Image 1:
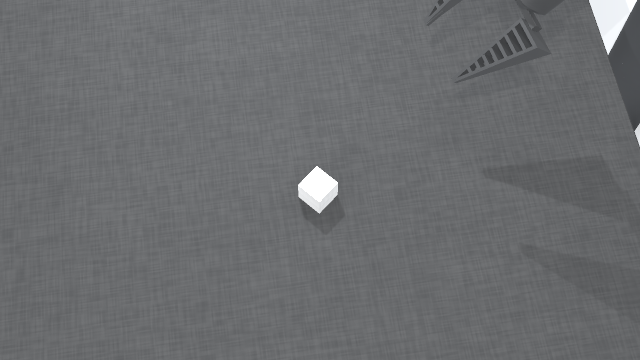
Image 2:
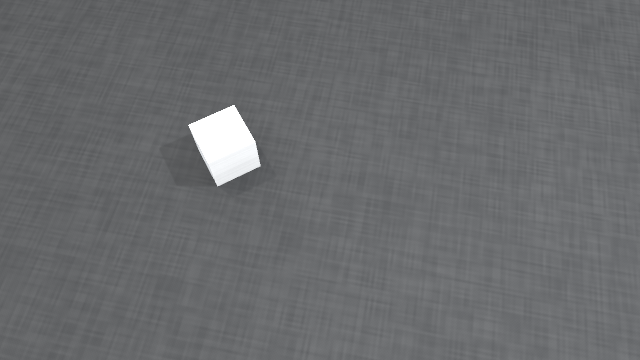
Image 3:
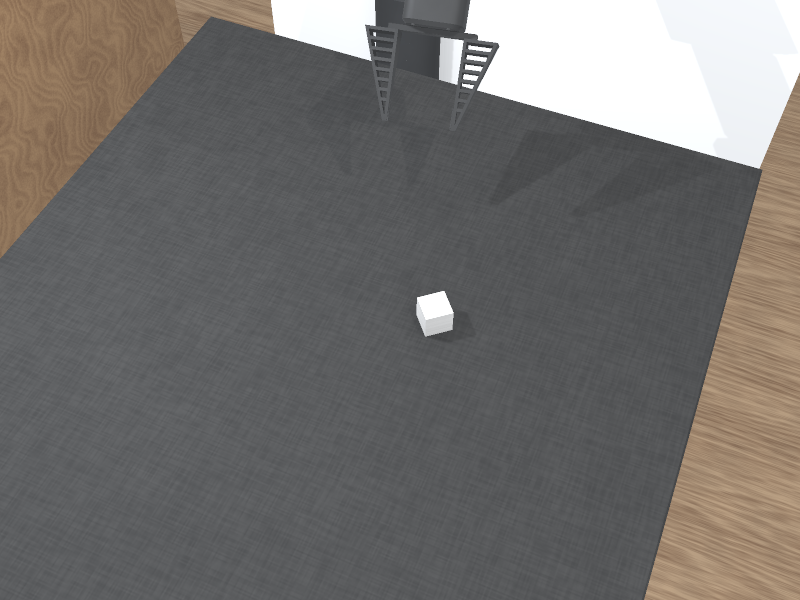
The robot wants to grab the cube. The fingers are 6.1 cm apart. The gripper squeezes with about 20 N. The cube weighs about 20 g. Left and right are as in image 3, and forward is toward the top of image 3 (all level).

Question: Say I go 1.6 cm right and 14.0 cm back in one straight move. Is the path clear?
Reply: Yes.
